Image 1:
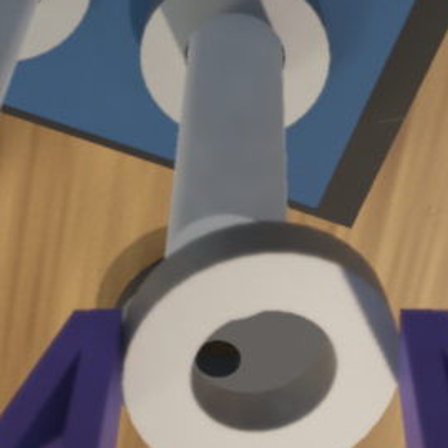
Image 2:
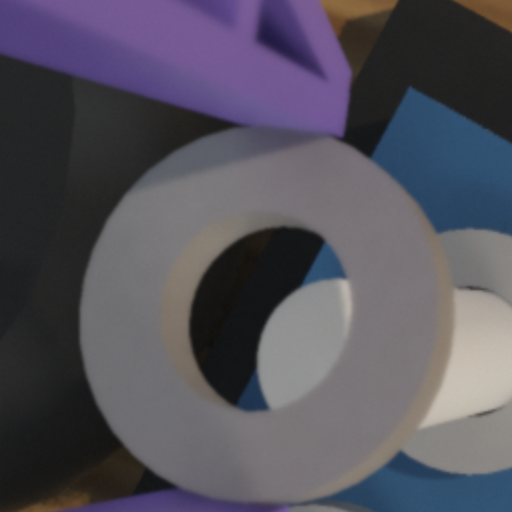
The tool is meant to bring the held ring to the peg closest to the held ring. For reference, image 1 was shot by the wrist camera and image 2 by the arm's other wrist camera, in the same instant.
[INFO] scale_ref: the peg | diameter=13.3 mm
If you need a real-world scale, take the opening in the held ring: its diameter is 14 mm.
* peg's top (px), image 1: (226, 268)
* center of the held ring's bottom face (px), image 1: (256, 334)
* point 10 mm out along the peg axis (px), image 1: (224, 332)
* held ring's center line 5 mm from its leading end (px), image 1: (263, 370)
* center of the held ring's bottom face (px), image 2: (278, 321)
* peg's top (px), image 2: (336, 363)
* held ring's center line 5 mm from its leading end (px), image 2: (255, 311)
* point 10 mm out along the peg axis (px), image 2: (294, 366)
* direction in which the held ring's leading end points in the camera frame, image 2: [0.24, 0.13, 0.96]
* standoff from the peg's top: 11.6 mm
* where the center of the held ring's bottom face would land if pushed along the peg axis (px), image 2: (329, 321)
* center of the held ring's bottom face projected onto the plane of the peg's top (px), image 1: (257, 259)

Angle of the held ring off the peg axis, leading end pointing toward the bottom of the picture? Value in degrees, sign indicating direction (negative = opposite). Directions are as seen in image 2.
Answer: +8

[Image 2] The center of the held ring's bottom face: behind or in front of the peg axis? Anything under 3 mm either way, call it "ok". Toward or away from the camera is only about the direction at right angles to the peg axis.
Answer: ok
